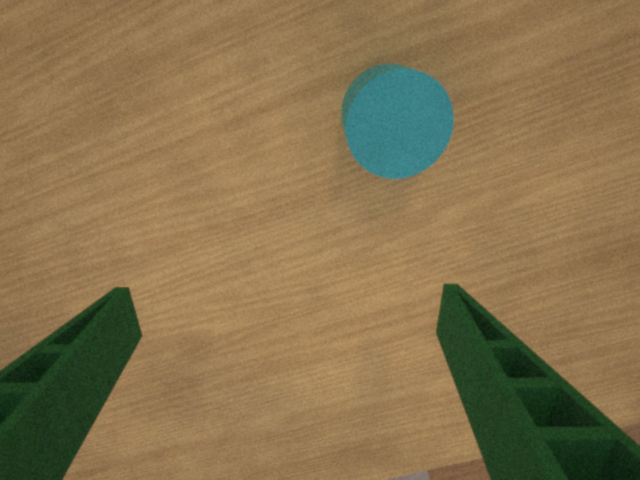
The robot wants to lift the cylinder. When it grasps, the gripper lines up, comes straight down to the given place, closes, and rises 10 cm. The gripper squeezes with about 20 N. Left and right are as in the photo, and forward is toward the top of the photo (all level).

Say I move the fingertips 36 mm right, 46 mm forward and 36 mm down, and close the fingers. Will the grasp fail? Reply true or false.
true

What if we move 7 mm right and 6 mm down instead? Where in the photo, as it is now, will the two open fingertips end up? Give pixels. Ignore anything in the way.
(166, 300) and (456, 297)

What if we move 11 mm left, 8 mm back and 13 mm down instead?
(125, 307) and (392, 305)

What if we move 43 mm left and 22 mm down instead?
(38, 272) and (297, 269)

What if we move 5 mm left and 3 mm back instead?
(121, 321) and (421, 317)
